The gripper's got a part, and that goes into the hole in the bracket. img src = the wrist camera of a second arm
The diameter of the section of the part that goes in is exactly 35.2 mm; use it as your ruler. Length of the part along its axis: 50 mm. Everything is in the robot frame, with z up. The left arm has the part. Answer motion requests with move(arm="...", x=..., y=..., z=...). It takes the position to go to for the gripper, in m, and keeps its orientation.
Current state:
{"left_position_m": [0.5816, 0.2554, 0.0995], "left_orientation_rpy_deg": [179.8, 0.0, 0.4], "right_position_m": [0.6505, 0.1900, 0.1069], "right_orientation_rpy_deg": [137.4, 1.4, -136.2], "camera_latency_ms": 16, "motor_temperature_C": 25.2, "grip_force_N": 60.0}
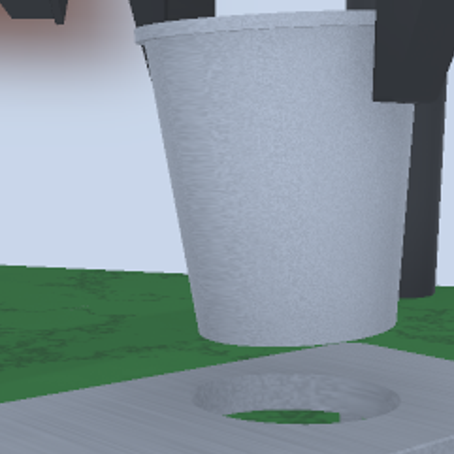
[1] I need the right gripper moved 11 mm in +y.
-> move(arm="right", x=0.6505, y=0.2010, z=0.1069)
